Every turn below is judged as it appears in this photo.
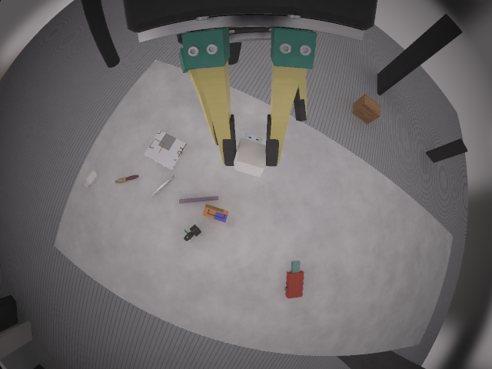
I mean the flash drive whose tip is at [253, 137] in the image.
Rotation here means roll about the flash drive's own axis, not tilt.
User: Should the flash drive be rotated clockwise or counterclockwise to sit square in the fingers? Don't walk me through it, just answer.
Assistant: counterclockwise
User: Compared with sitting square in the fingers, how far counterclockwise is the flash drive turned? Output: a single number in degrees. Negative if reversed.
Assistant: -17
